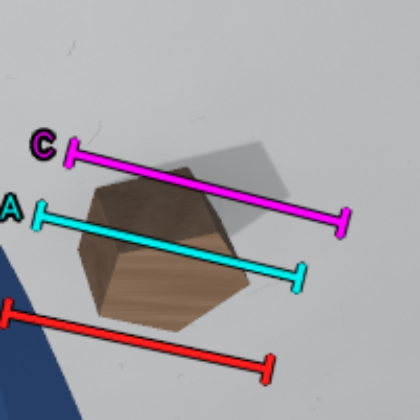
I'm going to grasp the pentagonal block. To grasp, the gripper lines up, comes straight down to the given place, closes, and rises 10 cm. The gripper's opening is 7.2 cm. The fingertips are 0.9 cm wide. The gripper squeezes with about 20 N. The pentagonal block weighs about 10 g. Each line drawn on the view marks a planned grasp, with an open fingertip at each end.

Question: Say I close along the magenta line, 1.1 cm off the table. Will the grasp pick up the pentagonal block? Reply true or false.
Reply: false
